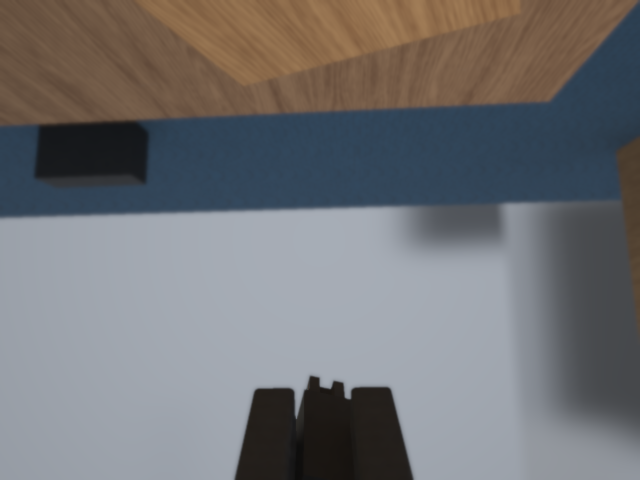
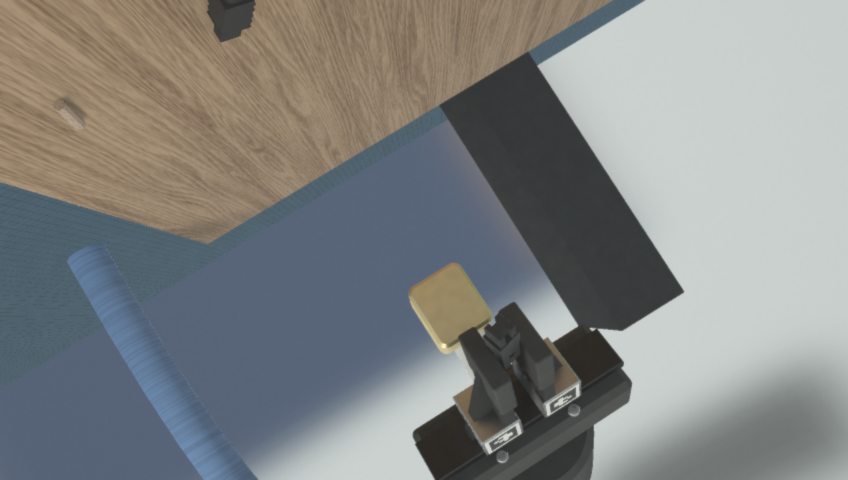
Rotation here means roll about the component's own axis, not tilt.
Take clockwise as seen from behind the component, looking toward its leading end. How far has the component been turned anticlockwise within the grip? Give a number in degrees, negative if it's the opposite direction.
-14
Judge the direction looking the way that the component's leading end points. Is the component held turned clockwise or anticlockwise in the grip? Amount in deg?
Clockwise, 14 deg
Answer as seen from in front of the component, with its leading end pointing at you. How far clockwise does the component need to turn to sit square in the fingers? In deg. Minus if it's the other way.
14
